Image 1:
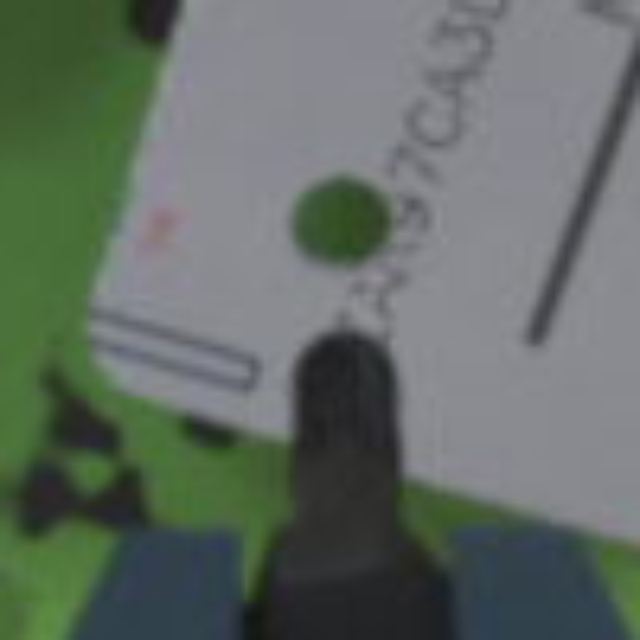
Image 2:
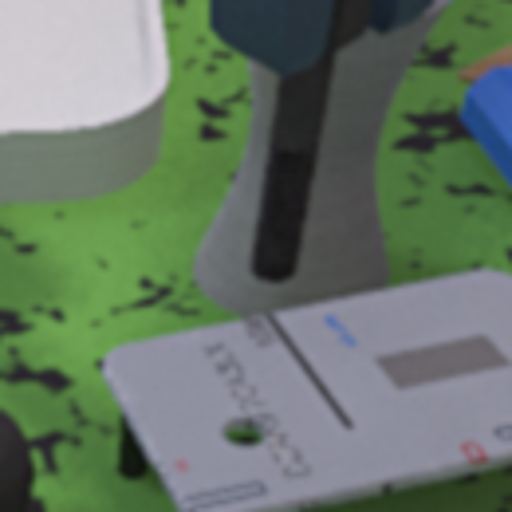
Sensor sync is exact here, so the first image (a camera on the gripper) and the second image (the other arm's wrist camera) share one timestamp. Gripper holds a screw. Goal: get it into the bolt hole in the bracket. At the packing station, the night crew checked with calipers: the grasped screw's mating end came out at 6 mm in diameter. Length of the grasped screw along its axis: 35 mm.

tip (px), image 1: (345, 375)
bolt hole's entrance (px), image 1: (342, 225)
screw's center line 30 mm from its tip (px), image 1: (347, 606)
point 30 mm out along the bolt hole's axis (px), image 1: (343, 407)
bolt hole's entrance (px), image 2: (244, 432)
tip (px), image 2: (272, 271)
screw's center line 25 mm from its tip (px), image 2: (306, 71)
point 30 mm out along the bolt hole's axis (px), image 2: (277, 238)
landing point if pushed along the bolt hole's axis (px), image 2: (245, 431)
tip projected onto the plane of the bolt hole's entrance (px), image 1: (344, 225)
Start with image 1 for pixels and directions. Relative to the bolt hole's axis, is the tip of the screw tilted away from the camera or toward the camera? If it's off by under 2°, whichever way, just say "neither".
neither
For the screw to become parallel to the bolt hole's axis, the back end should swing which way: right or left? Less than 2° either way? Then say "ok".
ok
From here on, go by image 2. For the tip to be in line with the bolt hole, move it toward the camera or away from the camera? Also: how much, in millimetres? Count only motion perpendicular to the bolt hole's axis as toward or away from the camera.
toward, 0.1 mm
